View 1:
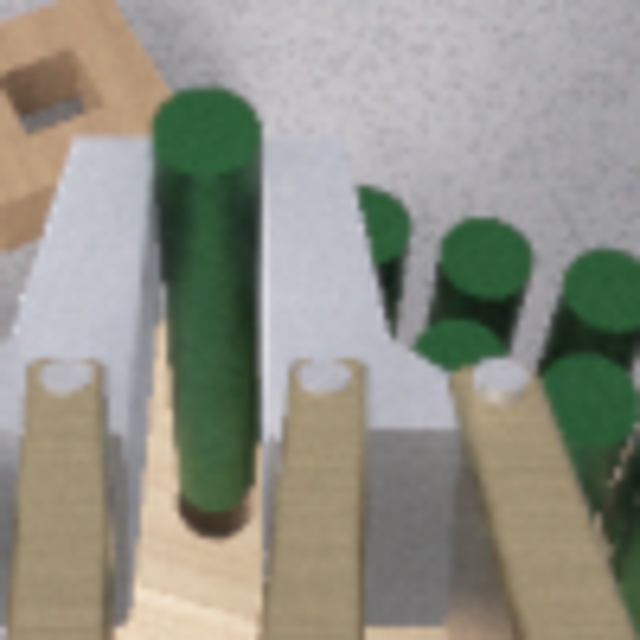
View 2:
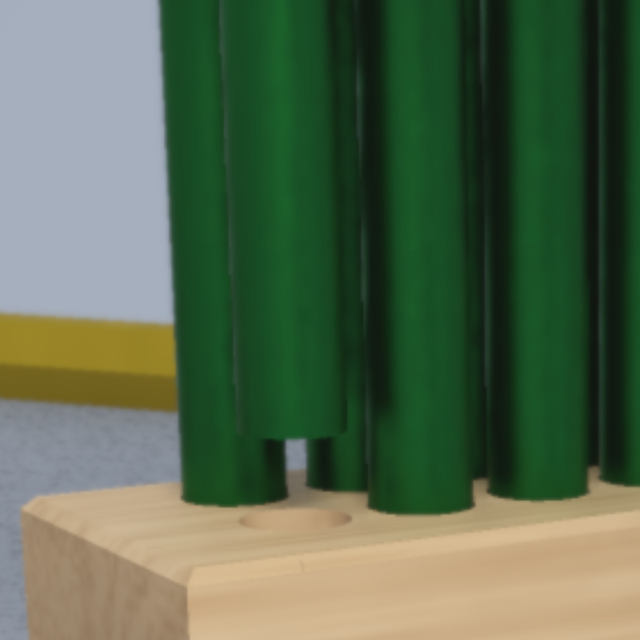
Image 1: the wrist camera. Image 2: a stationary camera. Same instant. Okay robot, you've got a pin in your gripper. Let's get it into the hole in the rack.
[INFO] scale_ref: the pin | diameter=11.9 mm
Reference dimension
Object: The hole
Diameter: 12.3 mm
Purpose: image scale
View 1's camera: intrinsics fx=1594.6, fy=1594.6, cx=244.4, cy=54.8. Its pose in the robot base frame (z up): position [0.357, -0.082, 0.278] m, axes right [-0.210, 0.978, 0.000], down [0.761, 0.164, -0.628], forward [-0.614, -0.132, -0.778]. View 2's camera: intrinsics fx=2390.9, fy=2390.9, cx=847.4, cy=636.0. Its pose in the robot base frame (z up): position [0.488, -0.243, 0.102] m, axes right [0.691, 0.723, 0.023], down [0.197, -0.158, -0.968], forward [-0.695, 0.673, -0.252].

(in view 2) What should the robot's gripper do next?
It's lined up and straight, so guide it straight in.

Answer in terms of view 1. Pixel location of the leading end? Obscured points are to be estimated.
(216, 472)

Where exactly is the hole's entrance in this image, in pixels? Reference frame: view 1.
(216, 501)

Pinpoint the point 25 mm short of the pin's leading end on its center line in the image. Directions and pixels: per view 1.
(214, 394)

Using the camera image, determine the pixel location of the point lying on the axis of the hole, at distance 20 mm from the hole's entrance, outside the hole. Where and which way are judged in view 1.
(214, 443)

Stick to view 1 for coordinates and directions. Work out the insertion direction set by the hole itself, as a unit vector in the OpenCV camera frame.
[0.00, 0.63, 0.78]

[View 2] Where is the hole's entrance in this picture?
(295, 519)

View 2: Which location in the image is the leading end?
(292, 430)

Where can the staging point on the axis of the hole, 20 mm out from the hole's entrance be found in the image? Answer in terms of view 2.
(289, 339)

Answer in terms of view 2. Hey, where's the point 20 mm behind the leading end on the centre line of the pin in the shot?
(285, 246)

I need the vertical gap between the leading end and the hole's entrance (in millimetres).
10.0 mm

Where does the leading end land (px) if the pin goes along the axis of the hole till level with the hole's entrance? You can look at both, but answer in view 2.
(295, 519)

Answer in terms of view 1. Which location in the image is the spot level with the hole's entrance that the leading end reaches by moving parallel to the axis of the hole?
(217, 500)
